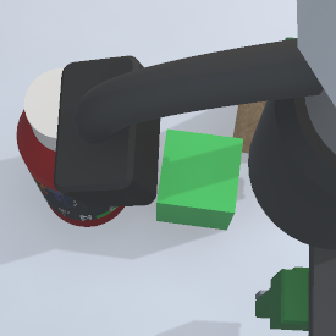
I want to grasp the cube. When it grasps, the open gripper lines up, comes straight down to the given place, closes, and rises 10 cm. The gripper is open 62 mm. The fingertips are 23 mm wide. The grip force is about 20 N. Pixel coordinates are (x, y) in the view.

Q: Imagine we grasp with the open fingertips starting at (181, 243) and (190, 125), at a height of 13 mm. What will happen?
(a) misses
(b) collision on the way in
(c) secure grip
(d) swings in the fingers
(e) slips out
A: c
